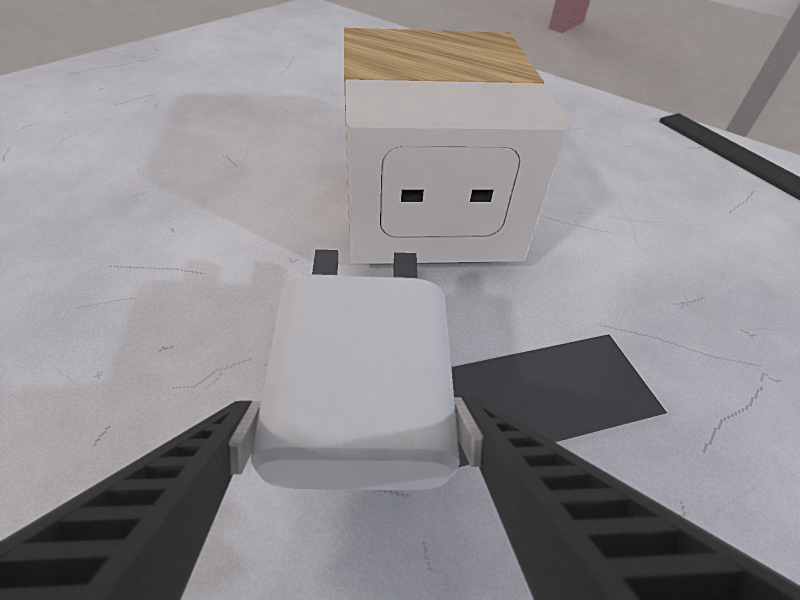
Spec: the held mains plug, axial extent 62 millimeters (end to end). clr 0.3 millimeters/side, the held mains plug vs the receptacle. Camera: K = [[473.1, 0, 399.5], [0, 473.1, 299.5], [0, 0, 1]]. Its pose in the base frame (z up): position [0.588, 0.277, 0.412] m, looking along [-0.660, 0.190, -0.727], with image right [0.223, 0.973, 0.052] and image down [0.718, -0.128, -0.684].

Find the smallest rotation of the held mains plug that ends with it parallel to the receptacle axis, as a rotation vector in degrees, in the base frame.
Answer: [-1, -5, 4]
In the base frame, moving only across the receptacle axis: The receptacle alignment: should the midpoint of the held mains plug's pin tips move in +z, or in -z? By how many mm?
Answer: +z, 5.0 mm
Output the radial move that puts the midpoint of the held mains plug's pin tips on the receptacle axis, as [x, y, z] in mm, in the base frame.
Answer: [3.7, 25.7, 5.0]
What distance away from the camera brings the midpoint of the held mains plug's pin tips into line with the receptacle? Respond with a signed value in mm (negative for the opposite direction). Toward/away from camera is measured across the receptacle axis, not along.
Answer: -0.2
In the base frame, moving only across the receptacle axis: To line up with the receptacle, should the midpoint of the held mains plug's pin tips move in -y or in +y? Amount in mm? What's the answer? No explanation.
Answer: +y, 25.7 mm
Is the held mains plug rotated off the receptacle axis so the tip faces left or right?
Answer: Right
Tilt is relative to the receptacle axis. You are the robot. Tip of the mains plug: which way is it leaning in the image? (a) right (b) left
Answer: a
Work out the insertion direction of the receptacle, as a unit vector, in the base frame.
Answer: [-0.99, 0.14, 0.00]
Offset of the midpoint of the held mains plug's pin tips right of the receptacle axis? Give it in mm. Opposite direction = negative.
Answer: -26.4
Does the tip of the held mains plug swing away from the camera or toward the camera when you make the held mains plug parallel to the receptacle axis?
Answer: Away
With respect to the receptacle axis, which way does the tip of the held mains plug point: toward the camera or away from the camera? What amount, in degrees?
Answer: Toward, 4°
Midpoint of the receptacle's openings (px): (447, 195)
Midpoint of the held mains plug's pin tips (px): (366, 254)
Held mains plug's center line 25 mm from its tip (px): (363, 327)
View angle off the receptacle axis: 36°
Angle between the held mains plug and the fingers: 42°
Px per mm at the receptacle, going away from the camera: 2.7
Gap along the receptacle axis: 21.5 mm
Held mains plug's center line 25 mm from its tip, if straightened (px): (369, 321)
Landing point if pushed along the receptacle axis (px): (364, 209)
